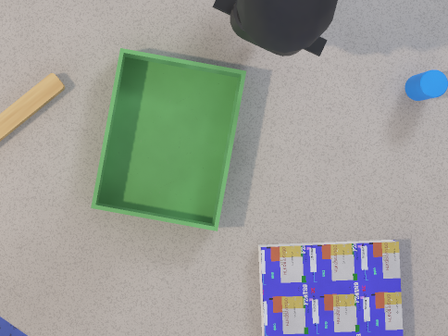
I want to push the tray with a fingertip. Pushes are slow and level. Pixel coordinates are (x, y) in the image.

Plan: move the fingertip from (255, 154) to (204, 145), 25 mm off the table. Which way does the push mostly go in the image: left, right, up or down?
left

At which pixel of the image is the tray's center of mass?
(168, 139)

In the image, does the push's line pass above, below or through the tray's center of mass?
Through it

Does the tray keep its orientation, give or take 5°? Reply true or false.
true
